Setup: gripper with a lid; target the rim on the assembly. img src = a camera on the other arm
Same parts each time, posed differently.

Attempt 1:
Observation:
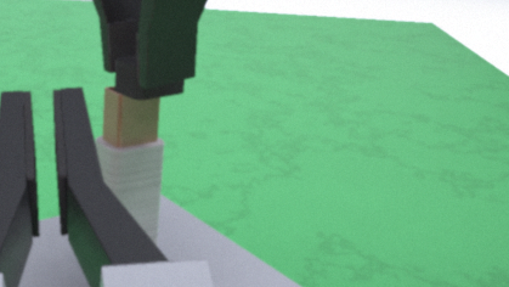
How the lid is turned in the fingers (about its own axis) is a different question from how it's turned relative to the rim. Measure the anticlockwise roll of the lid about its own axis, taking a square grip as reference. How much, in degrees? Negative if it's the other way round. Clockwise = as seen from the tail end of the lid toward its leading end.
+4.1
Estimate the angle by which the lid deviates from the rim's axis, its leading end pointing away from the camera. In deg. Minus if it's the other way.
0.0
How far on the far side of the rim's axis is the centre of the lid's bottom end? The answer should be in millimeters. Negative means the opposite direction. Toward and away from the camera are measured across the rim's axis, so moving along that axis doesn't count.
-10.1
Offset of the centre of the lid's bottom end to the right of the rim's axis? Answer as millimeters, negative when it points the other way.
+7.1
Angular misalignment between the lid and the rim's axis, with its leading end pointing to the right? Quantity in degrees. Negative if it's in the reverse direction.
0.0
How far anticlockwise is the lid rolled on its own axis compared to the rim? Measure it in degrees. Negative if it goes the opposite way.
+4.1

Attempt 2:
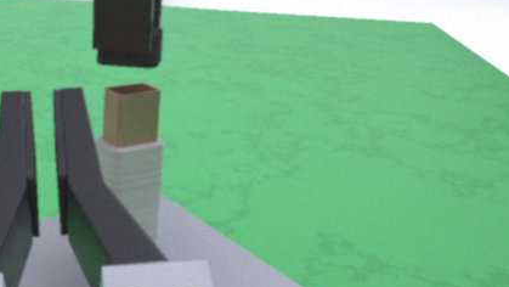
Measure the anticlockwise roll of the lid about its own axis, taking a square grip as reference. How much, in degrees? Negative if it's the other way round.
0.0
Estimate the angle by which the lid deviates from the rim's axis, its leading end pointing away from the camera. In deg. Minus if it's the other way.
+1.5
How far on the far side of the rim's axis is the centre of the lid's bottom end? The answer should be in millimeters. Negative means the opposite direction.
+1.1
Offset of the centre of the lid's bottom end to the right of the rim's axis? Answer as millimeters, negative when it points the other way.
-2.0
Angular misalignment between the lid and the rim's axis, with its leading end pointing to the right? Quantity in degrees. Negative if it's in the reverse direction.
+1.1
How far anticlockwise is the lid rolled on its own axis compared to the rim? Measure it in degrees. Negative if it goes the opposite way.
-43.2

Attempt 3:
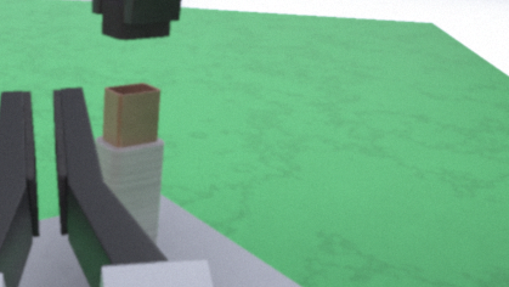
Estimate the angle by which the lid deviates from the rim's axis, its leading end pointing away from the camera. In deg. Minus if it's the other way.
0.0
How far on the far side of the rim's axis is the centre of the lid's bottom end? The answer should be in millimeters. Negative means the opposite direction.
0.0
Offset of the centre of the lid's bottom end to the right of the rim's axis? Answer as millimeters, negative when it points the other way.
0.0
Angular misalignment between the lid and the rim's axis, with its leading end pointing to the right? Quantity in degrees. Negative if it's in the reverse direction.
0.0
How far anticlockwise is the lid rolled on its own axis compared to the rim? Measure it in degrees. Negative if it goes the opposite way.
0.0

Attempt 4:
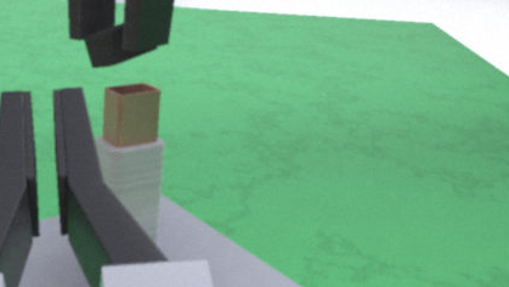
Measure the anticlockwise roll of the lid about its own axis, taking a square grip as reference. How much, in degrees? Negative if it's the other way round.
-15.1
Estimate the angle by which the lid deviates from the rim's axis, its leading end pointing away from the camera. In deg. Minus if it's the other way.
-5.2
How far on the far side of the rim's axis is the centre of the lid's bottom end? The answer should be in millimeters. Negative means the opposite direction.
-2.7
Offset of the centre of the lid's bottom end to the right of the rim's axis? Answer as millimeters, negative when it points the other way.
-4.0
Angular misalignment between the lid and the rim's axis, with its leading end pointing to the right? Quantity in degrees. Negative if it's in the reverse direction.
+18.8
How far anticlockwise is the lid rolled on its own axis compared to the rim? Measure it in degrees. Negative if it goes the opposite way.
+2.7

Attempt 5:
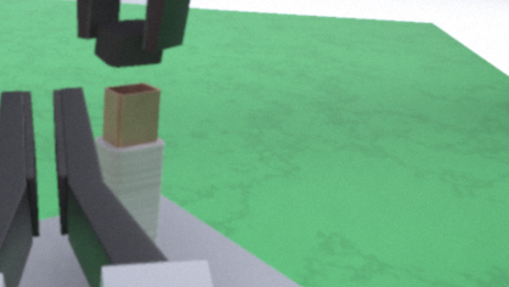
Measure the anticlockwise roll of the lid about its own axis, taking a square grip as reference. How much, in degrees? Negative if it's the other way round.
-28.6
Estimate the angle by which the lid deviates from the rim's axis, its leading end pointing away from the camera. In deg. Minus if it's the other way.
+8.5
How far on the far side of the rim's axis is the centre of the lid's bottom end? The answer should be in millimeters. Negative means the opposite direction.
-1.6
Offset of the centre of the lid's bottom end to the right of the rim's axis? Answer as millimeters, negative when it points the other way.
-2.9
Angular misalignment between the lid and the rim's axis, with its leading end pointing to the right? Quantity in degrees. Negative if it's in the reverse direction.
-5.6
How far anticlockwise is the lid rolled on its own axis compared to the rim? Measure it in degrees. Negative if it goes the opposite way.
-2.1

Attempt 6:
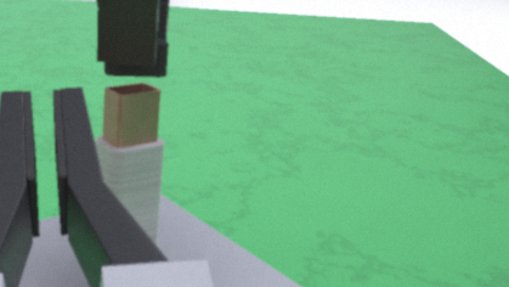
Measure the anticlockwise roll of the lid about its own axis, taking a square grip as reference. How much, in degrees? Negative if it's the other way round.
+15.0
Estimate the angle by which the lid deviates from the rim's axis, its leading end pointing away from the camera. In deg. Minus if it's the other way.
-1.8
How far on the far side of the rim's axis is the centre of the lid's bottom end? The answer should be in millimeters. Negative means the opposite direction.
0.0
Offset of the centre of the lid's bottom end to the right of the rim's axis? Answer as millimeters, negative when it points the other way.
+0.5
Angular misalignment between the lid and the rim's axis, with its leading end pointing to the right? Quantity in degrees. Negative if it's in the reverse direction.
+0.1
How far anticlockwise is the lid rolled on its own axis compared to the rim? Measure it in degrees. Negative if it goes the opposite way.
-29.2

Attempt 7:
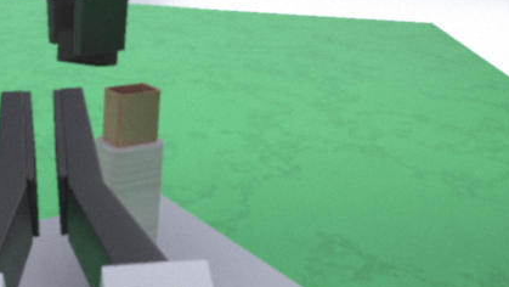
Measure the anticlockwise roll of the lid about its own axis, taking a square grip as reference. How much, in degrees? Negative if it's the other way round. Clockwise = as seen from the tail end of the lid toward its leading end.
-1.7
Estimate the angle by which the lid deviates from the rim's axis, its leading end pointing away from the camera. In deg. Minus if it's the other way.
-19.9
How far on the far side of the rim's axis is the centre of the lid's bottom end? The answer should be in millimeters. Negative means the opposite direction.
+25.6
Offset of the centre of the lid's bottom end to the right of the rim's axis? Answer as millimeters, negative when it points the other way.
-21.4
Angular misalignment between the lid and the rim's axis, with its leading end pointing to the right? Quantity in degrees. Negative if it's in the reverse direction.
-2.0
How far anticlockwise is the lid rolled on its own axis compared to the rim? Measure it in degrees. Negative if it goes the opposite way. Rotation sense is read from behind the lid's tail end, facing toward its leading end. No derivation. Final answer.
0.0

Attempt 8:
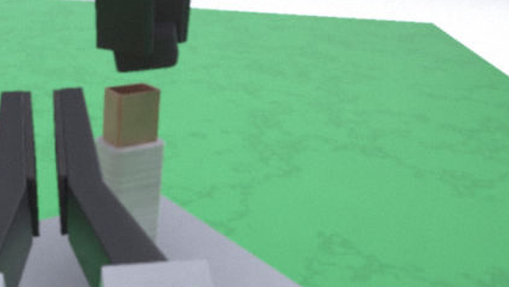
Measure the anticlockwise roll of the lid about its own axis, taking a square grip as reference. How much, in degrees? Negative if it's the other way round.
+23.7
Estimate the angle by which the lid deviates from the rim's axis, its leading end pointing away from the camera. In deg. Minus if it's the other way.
+11.1
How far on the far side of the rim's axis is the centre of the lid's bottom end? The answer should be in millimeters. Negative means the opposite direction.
+2.6
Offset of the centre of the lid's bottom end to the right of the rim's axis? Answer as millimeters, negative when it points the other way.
+5.9
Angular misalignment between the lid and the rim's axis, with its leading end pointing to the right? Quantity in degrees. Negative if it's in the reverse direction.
+12.2
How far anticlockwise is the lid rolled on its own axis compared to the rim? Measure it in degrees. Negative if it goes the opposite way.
-40.8
